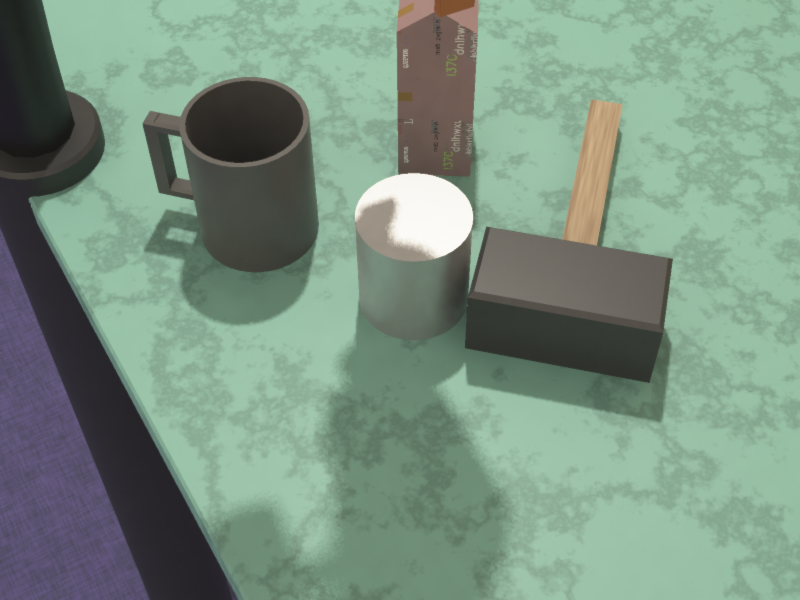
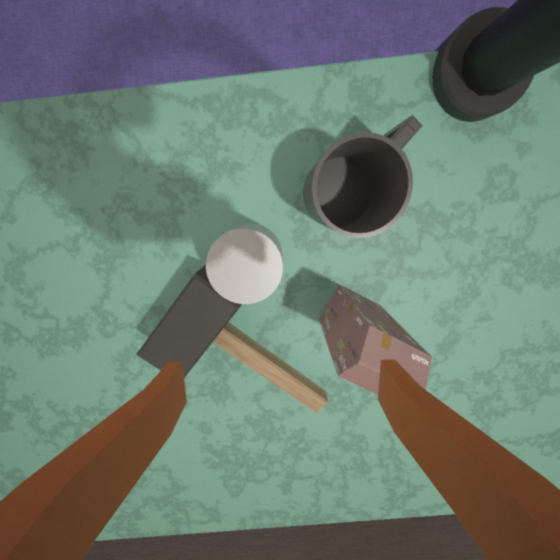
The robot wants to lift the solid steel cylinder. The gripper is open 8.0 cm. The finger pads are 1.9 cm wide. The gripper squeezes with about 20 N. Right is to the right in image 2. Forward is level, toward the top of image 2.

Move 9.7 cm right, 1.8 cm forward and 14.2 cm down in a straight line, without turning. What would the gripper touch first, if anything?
Nothing
